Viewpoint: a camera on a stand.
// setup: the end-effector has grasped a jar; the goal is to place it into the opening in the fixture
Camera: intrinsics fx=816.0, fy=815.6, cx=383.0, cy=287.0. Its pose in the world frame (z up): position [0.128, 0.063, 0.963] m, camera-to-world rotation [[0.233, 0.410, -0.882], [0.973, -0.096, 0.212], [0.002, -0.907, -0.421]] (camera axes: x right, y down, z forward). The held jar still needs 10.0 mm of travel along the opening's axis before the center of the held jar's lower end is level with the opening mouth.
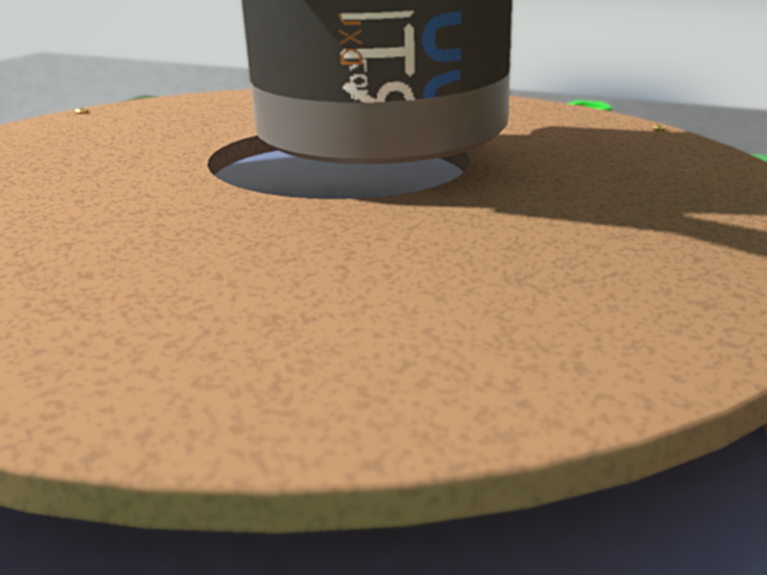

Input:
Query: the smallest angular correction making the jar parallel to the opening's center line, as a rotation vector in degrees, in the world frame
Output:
[-3, -1, 0]

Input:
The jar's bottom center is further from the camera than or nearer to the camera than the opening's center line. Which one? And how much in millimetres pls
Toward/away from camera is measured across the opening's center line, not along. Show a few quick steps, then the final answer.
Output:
Bottom at [382, 127], opening at [339, 157]
Gap along the axis ≈ 10.0 mm
Pushed straight in, it lands at [381, 165]
Its miss has a component of 8.0 px nearer to the camera
Scale that way ≈ 1.05 px/mm
Offset = 8.0 / 1.05 = 7.6 mm
Answer: 7.6 mm nearer

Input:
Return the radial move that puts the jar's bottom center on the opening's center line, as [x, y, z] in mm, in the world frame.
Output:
[-9.8, -9.5, 0.0]

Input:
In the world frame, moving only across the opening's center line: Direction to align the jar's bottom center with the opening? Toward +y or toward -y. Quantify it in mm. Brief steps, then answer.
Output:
Move to the right ≈ -11.3 mm, along [0.21, 0.98, 0.00]
Move further from the camera ≈ 7.6 mm, along [-0.98, 0.21, 0.00]
y: -11.3 × 0.98 + 7.6 × 0.21 = -9.5 mm
Answer: 9.5 mm -y

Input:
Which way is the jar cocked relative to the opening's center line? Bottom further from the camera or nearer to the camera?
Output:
Further

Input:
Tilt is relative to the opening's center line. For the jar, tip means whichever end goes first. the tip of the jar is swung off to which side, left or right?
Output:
right

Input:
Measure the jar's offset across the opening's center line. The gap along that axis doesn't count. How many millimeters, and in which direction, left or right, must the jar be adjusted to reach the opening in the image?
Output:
11.3 mm, left

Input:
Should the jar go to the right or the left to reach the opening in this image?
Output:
The left

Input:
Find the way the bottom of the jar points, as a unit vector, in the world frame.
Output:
[-0.02, 0.04, -1.00]

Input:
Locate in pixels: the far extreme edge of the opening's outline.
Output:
[341, 126]

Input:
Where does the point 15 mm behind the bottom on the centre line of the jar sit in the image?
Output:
[379, 68]

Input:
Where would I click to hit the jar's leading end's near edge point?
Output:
[385, 163]

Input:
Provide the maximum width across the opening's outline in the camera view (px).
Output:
261

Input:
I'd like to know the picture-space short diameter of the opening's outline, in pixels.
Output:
73

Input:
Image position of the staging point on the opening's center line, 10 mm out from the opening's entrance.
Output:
[338, 120]

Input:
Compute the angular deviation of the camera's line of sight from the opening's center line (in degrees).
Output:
74

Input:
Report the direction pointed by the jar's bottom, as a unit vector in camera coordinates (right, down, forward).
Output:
[0.04, 0.89, 0.45]

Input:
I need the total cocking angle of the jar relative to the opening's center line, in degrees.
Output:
3
